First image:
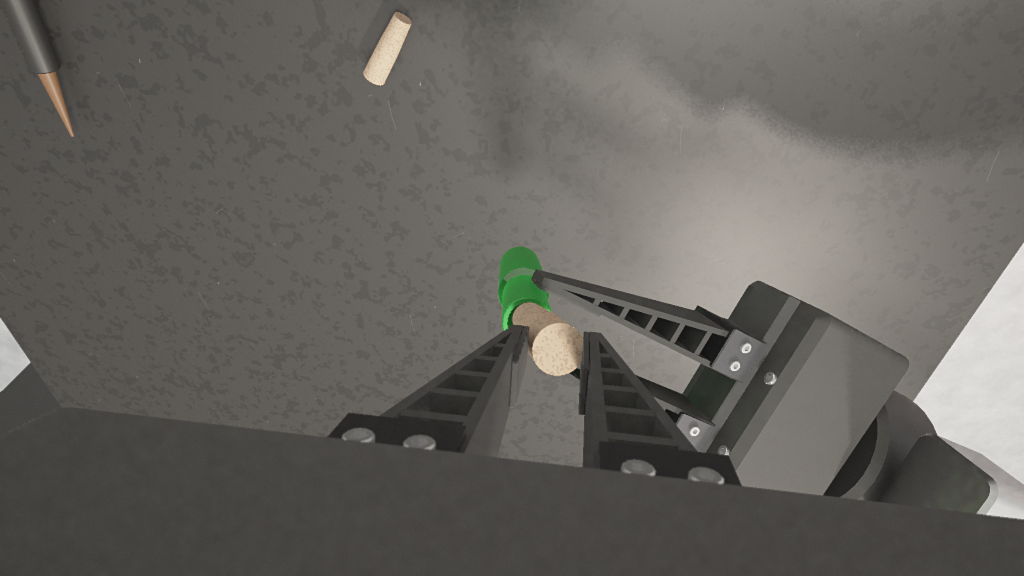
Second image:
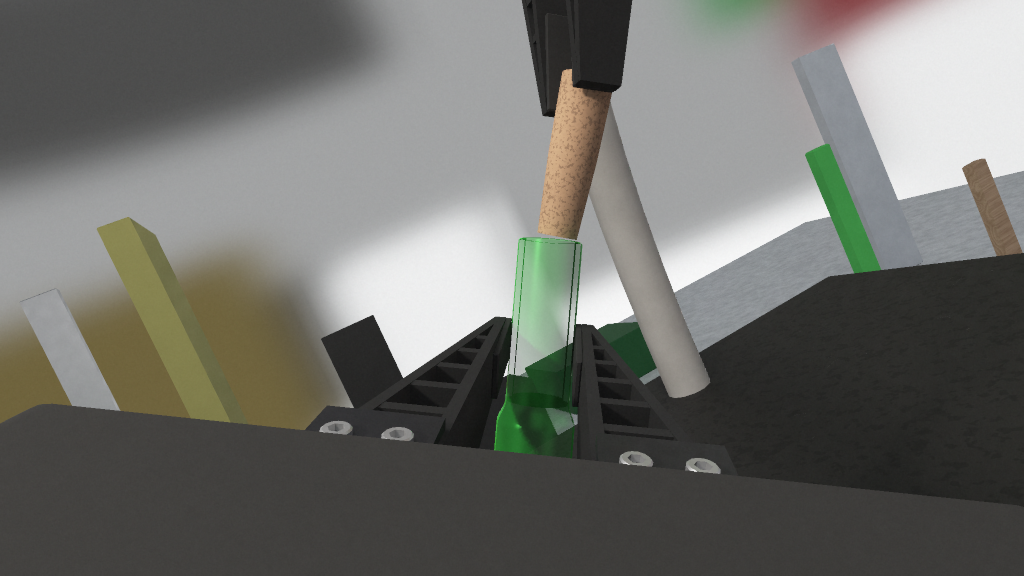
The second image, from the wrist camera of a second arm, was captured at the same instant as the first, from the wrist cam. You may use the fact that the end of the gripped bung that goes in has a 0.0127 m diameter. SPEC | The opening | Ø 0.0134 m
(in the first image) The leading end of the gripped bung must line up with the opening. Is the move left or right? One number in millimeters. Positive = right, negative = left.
-0.1

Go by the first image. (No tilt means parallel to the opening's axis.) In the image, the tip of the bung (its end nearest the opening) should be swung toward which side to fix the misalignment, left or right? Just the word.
right

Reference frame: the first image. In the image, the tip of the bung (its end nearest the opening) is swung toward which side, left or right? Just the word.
left

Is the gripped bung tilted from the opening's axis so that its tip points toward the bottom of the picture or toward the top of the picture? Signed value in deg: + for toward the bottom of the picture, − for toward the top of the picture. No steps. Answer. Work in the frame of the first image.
3

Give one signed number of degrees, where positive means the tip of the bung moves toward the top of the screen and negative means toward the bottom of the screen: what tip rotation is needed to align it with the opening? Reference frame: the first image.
3

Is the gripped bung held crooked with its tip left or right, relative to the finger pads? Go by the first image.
Left

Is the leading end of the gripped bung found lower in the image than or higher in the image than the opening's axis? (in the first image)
Higher

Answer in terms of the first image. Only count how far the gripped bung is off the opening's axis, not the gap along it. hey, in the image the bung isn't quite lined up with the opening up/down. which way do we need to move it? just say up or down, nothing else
down
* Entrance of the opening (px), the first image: (528, 322)
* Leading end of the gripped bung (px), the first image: (528, 318)
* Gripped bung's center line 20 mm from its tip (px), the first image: (541, 332)
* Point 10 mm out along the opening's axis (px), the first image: (529, 331)
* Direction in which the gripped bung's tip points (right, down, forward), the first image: [-0.16, -0.14, 0.98]
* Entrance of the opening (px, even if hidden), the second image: (550, 240)
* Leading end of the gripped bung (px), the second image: (557, 236)
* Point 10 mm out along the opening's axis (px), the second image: (553, 202)
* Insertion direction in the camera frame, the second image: [-0.08, 1.00, 0.00]
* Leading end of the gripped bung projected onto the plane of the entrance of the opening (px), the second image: (556, 241)
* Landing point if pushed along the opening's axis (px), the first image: (528, 317)
